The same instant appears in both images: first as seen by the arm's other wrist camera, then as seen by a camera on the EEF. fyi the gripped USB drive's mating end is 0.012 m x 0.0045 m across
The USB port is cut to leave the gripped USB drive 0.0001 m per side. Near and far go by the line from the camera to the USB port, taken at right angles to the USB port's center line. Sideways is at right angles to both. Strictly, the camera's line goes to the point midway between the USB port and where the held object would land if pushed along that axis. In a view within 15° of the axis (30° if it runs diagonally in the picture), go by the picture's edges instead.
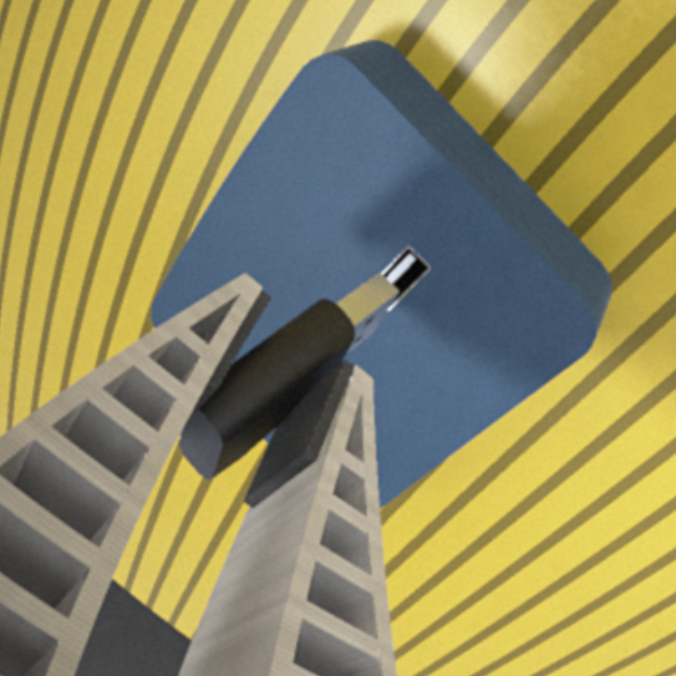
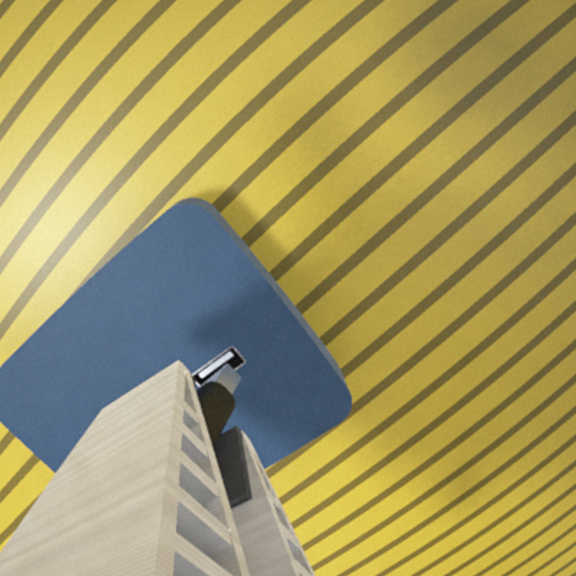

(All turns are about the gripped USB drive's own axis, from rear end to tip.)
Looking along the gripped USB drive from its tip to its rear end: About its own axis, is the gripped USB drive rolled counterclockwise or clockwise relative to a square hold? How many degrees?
16 deg clockwise
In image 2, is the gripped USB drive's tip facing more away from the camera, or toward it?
away
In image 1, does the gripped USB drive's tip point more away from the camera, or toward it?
away
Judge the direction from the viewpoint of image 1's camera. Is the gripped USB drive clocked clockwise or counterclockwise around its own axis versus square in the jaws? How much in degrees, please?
16 deg counterclockwise
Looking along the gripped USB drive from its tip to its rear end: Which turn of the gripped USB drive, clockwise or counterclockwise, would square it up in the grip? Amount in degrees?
16 deg counterclockwise
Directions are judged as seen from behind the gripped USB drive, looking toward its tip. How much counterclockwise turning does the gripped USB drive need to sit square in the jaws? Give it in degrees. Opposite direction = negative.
-16
